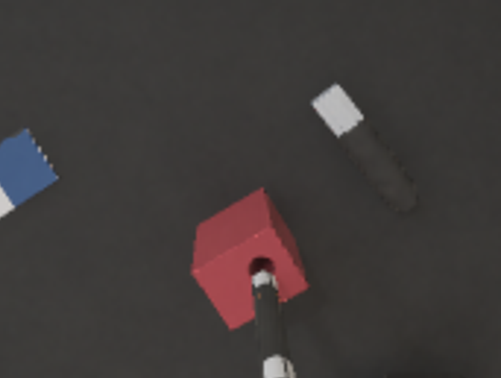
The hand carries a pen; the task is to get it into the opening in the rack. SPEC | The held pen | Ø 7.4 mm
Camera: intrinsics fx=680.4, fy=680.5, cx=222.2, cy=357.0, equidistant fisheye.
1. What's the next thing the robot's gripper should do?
It's lined up and straight, so slide it straight in.
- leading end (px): (261, 270)
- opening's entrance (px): (261, 269)
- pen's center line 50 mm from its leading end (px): (272, 341)
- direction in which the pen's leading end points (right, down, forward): [0.00, -0.47, 0.89]
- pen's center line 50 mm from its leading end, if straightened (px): (272, 341)
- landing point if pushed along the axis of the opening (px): (261, 270)
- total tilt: 0°
